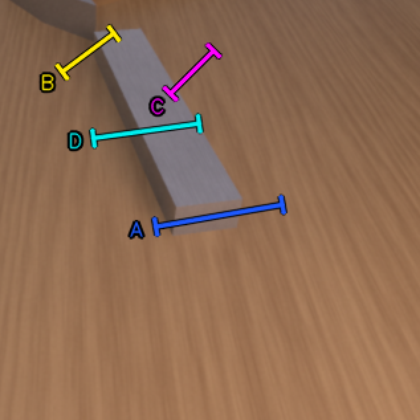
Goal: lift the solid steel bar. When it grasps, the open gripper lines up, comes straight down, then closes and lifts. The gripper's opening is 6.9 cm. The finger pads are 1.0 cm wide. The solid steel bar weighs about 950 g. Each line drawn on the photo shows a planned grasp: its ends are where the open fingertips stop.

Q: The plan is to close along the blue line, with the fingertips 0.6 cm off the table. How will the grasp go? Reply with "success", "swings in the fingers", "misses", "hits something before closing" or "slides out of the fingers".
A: swings in the fingers
